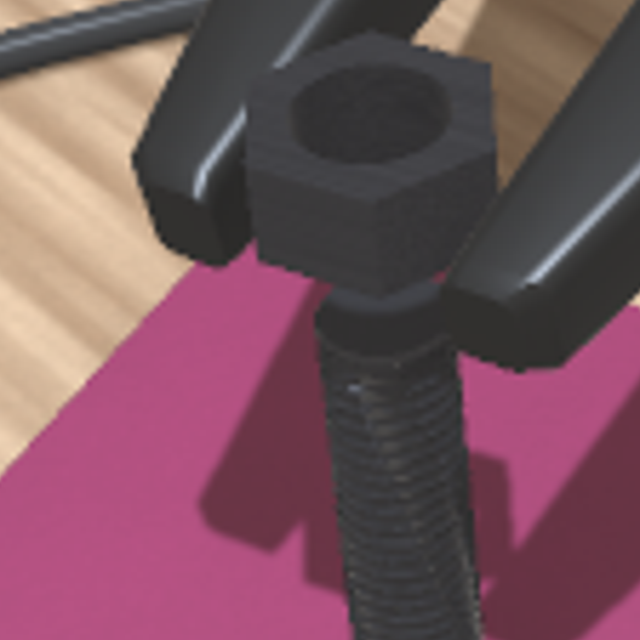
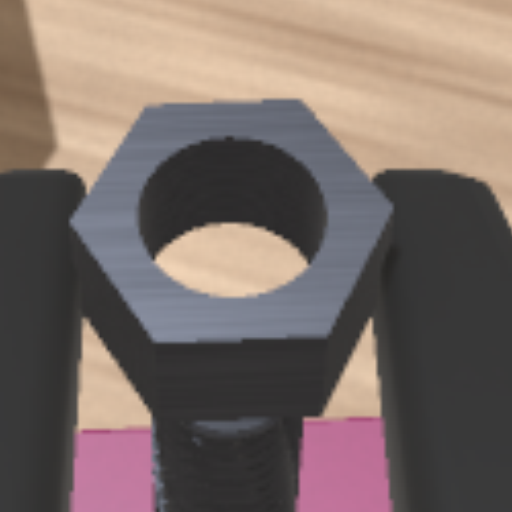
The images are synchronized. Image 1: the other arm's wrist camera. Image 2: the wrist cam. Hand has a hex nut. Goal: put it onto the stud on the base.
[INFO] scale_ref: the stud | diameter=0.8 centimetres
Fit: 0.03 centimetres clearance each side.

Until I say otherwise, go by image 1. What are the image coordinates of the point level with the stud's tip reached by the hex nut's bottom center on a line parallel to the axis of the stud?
(389, 305)

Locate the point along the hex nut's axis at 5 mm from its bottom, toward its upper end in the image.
(373, 140)

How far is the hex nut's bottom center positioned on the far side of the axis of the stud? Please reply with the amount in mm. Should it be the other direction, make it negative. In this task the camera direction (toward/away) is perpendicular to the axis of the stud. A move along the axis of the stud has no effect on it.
1

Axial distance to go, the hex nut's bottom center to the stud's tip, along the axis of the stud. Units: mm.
7 mm

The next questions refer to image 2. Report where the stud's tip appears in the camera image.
(228, 364)

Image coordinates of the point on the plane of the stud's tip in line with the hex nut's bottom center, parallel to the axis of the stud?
(229, 375)

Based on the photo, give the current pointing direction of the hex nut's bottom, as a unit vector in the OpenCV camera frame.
[0.00, 0.75, 0.66]

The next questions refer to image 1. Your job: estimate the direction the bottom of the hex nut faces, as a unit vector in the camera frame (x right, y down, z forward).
[0.00, 0.79, 0.61]

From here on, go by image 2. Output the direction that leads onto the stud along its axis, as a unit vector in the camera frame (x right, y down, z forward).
[0.00, 0.75, 0.66]

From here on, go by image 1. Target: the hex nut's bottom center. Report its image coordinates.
(380, 213)

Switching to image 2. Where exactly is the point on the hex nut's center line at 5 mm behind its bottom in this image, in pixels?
(231, 237)

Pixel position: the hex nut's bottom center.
(230, 299)

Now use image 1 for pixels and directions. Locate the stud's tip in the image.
(384, 312)

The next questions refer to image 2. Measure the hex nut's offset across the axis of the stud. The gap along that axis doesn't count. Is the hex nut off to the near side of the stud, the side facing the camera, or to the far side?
near

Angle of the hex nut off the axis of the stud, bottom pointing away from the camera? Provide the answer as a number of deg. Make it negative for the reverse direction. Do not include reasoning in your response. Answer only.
0
